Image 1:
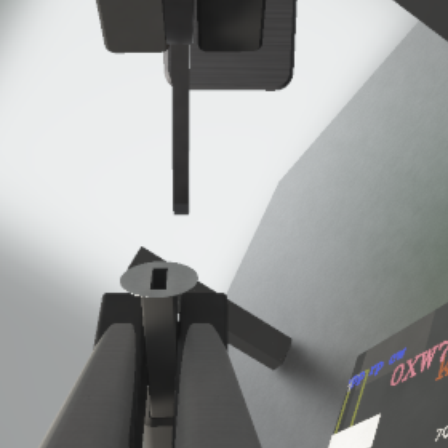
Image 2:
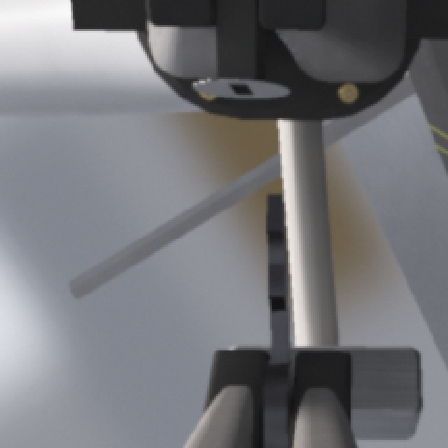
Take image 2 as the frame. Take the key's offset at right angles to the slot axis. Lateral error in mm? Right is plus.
5 mm
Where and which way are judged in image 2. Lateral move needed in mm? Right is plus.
-5 mm
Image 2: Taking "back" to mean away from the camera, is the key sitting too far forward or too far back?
too far back
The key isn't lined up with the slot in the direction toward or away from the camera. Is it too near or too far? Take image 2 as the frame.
Too far
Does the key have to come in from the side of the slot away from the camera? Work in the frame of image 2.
Yes
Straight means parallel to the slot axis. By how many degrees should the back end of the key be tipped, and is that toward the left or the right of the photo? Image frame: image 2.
2°, toward the left.
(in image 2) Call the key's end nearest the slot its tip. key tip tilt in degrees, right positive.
-2
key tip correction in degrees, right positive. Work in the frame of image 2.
2
